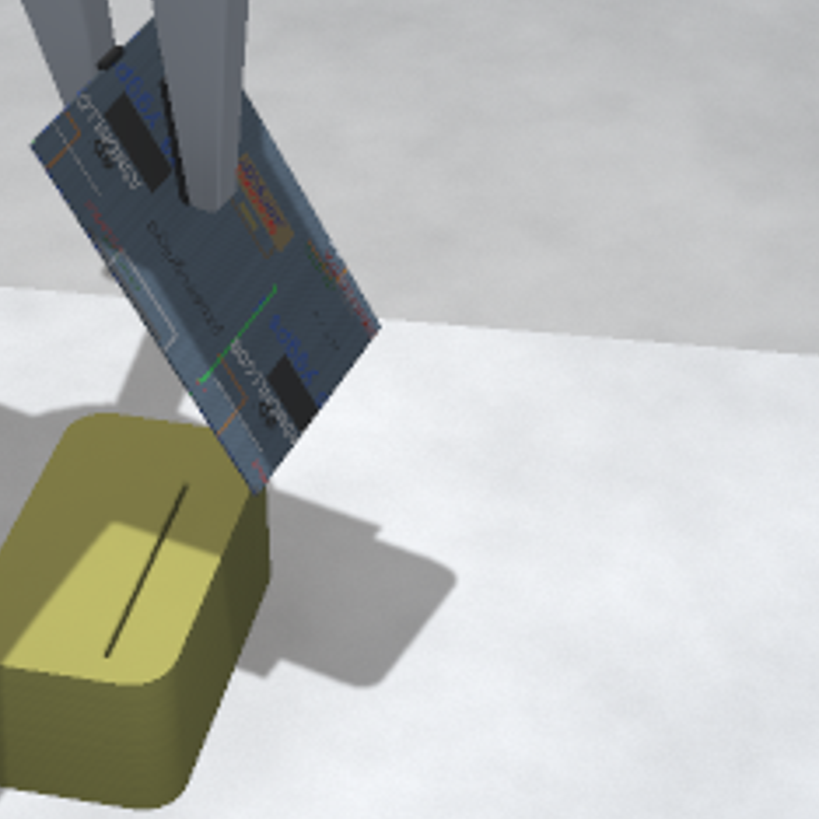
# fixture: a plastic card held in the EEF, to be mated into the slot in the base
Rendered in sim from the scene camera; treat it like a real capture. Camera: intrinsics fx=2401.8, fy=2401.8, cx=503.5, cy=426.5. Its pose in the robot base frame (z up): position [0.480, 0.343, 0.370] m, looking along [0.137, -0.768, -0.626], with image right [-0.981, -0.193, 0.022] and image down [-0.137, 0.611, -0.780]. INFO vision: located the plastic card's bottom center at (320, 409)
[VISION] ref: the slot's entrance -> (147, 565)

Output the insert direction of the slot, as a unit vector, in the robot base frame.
[0.00, 0.00, -1.00]
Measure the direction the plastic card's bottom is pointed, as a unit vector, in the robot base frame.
[-0.46, 0.00, -0.89]
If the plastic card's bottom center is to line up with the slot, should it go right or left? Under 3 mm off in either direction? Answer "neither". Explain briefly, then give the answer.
Bottom at (320, 409), slot at (147, 565)
Gap along the axis ≈ 25.8 mm
Pushed straight in, it lands at (323, 504)
Its miss has a component of 179.2 px right
Scale that way ≈ 4.79 px/mm
Offset = 179.2 / 4.79 = 37.4 mm
Final answer: left
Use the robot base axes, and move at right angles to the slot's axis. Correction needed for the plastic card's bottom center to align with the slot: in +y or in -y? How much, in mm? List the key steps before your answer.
Move right ≈ -37.4 mm, along [-0.95, -0.32, 0.00]
Move away from the camera ≈ -15.8 mm, along [0.32, -0.95, 0.00]
y: -37.4 × -0.32 + -15.8 × -0.95 = 27.0 mm
Final answer: 27.0 mm +y
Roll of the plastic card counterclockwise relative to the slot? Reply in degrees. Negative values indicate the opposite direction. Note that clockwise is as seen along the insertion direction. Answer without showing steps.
-16
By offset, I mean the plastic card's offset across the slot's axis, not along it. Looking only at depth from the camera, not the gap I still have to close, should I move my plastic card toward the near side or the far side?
Toward the near side.
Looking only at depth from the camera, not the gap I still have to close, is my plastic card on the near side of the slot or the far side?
It's on the far side.
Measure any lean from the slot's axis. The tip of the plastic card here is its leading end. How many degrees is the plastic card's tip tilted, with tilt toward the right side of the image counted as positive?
26°
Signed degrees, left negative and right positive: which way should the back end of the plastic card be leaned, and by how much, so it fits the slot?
+26°
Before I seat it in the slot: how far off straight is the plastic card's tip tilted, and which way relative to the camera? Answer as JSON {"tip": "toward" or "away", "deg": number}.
{"tip": "toward", "deg": 9}
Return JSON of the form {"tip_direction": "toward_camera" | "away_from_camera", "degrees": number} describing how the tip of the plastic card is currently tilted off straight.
{"tip_direction": "toward_camera", "degrees": 9}
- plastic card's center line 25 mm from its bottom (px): (262, 314)
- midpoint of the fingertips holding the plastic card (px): (163, 187)
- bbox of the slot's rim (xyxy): [104, 485, 187, 652]
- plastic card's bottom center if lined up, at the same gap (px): (138, 469)
